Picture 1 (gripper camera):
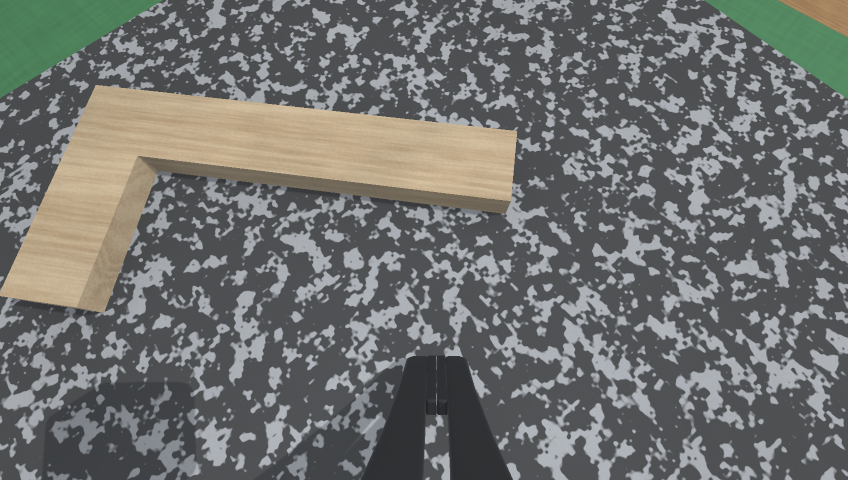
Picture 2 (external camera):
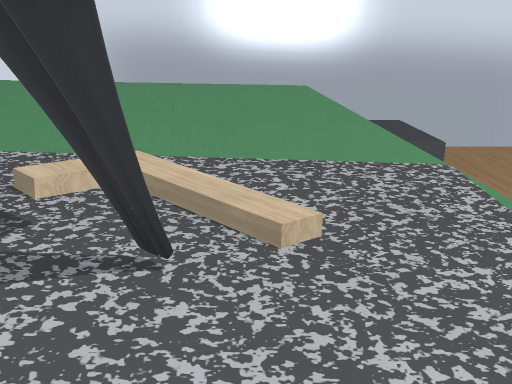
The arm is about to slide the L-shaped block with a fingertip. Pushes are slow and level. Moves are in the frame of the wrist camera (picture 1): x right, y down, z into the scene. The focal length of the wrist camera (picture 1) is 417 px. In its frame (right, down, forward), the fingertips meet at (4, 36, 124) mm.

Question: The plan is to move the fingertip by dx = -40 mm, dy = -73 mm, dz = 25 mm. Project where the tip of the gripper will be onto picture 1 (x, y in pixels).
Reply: (323, 136)

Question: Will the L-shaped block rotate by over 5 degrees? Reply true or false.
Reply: true
